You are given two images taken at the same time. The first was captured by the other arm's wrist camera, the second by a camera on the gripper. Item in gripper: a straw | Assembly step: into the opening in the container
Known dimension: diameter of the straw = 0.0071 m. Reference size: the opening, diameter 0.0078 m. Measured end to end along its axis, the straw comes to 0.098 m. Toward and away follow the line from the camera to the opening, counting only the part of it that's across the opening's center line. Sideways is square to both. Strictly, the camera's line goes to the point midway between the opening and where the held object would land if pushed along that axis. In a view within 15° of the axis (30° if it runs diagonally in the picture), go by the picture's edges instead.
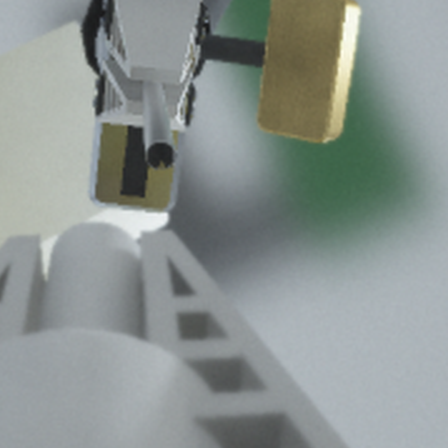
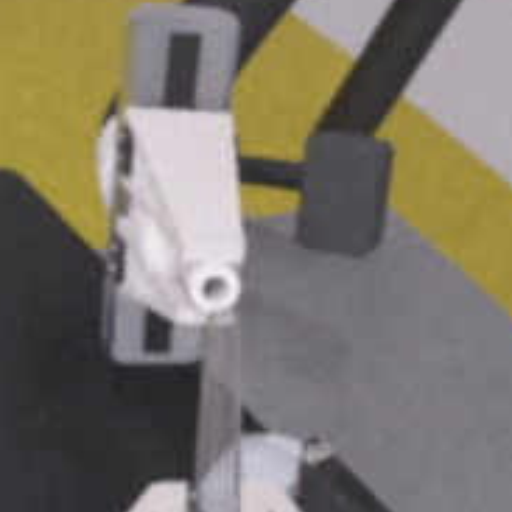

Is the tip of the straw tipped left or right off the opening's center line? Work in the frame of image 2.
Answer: right
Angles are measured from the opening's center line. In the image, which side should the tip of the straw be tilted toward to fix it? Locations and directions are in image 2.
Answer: Left
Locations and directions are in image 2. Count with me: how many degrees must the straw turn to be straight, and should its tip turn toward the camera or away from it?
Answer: 5 degrees, toward the camera.
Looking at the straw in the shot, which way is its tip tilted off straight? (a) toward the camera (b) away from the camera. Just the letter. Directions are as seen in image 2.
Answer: b
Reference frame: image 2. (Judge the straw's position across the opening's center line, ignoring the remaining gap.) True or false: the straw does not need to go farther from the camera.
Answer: False
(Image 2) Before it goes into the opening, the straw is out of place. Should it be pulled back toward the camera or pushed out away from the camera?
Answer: Pushed out
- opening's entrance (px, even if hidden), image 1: (96, 260)
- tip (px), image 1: (160, 155)
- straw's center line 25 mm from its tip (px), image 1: (157, 132)
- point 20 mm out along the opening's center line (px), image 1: (101, 200)
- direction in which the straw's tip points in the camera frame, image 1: [0.01, 0.38, -0.92]
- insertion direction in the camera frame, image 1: [0.01, 0.55, -0.84]
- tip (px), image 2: (223, 321)
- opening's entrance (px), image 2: (215, 289)
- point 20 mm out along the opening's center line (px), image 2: (227, 312)
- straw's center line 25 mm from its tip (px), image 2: (221, 364)
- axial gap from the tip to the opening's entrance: 59 mm
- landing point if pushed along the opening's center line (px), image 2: (186, 250)
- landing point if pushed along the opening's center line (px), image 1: (169, 307)
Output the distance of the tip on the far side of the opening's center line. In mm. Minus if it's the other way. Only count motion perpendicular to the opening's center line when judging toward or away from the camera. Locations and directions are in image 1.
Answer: 9
